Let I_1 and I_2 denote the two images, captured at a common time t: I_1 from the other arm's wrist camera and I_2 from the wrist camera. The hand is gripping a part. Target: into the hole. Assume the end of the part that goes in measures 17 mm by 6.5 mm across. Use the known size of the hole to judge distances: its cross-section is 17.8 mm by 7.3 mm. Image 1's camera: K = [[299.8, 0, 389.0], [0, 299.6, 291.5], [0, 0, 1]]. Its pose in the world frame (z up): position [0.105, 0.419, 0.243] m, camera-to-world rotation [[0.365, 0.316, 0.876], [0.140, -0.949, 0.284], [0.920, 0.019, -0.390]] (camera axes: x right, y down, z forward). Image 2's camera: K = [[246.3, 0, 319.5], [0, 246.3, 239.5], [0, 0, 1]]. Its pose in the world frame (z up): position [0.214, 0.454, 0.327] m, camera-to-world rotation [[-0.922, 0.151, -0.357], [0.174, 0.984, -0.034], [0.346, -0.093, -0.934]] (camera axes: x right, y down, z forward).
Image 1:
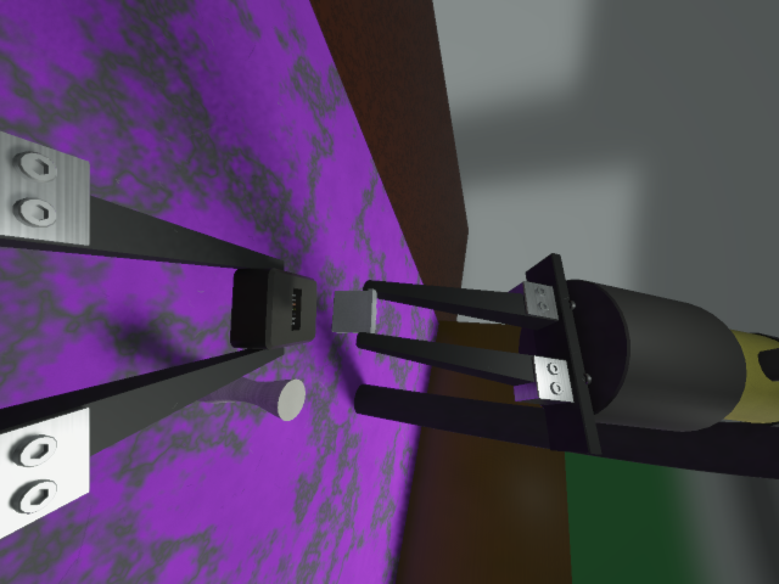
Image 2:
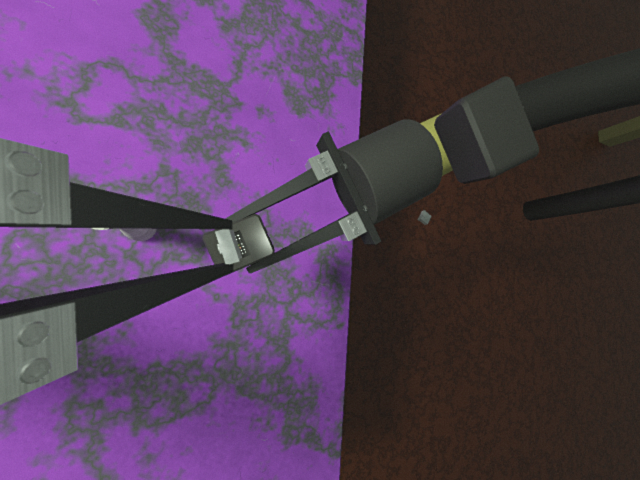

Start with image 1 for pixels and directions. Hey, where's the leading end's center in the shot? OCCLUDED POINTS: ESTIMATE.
(335, 311)
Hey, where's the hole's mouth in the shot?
(296, 309)
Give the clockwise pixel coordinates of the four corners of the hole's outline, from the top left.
(293, 287), (301, 289), (300, 329), (291, 330)
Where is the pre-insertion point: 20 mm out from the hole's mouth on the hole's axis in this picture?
(341, 310)
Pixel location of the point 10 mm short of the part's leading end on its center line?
(358, 312)
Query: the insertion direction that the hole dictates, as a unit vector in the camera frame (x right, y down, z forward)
[-0.98, 0.00, 0.20]
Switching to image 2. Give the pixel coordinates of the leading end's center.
(232, 245)
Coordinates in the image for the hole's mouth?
(240, 244)
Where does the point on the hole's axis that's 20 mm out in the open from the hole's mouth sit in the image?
(235, 245)
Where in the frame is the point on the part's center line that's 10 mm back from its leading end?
(229, 246)
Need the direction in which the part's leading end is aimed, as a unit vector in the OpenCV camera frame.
[-0.19, -0.01, 0.98]
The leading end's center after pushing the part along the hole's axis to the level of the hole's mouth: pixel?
(236, 244)
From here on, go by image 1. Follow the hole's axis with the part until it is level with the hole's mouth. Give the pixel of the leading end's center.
(299, 311)
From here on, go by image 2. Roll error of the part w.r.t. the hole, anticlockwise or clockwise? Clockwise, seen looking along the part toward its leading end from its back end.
clockwise
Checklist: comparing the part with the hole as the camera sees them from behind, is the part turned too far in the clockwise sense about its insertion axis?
Yes
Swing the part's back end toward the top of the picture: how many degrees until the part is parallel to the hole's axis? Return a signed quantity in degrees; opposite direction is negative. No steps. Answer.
0
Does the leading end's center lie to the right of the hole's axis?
no
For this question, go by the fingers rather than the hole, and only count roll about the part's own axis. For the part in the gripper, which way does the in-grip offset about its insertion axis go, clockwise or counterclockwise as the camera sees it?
counterclockwise
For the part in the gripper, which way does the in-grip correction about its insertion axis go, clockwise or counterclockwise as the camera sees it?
clockwise
